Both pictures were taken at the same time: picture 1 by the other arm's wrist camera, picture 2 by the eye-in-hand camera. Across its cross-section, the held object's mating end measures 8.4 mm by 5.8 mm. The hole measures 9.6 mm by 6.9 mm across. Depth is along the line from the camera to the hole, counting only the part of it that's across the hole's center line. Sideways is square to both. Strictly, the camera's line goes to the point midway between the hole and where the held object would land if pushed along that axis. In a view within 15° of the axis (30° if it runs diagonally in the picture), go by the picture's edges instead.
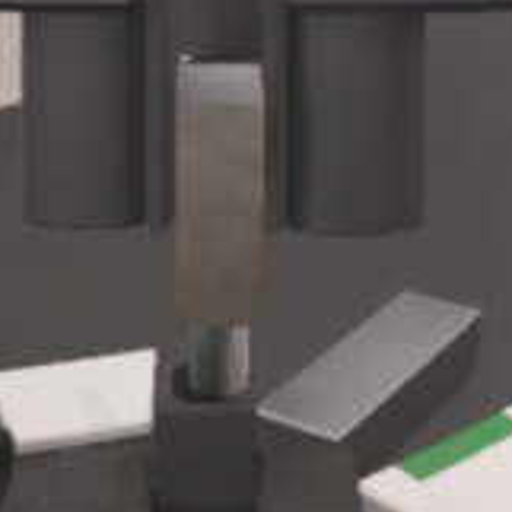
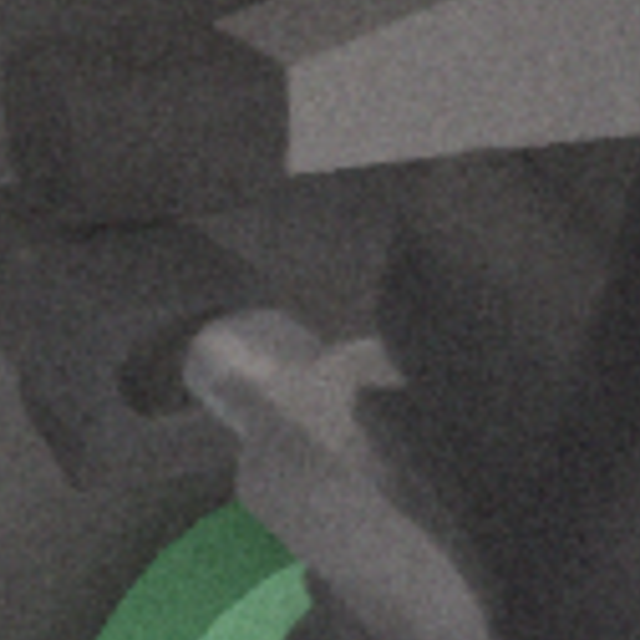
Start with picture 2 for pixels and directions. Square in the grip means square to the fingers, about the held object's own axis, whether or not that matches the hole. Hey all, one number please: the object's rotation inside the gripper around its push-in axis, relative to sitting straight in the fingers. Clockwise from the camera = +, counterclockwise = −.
-9°

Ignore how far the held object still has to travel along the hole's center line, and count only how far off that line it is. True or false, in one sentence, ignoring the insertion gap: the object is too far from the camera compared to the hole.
True, it is too far from the camera.

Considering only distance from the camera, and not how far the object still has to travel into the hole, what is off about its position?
It is too far from the camera

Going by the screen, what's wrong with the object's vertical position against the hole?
It's high

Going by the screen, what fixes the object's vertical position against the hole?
Bring it lower
